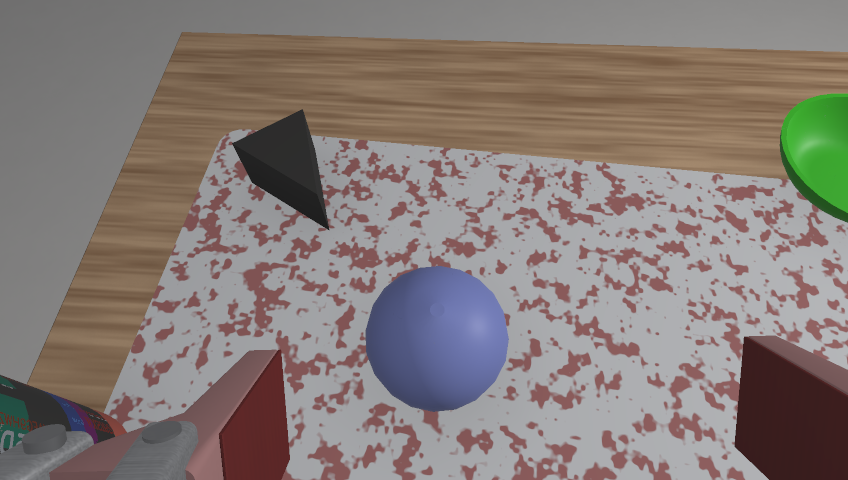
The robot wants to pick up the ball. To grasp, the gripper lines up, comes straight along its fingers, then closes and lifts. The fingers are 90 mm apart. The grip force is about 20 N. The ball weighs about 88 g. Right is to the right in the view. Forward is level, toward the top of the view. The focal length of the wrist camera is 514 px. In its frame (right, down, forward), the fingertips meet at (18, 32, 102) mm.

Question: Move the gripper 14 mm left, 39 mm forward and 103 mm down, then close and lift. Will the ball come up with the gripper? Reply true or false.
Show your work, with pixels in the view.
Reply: Open fingertips: (326, 362) and (545, 356)
Their height above the table: 53 mm
Way in: clear.
The fingers overlap it by 6 mm from their tips.
They meet a corner or a slope.
That's too steep for friction to hold.
Answer: false
